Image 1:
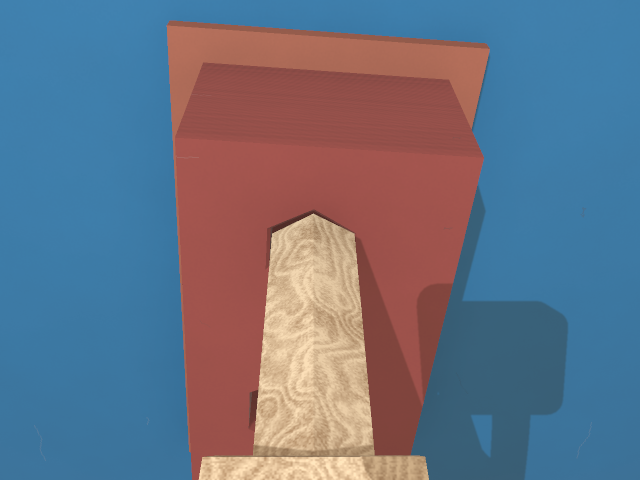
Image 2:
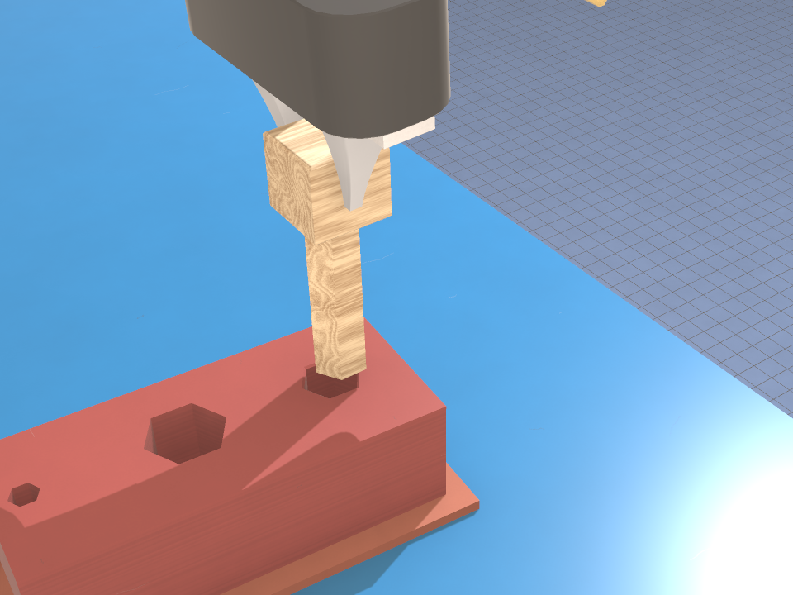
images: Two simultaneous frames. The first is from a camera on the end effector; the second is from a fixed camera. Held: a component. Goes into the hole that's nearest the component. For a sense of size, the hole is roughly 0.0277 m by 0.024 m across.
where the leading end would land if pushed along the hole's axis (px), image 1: [313, 237]
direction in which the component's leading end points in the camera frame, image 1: [0.00, -0.57, 0.82]

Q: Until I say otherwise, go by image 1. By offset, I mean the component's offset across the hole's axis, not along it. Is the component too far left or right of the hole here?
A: right
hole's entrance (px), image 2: [331, 377]
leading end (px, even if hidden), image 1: [313, 250]
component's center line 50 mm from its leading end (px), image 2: [334, 274]
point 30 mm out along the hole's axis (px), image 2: [327, 325]
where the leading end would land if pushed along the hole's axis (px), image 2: [341, 373]
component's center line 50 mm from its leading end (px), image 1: [313, 382]
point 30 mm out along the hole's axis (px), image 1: [310, 320]

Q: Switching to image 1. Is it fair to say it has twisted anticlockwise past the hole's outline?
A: Yes
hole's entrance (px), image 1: [310, 251]
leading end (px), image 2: [340, 363]

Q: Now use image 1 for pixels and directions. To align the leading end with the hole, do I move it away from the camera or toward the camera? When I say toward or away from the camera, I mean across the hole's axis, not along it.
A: away

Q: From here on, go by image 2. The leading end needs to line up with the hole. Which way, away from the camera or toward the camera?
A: toward
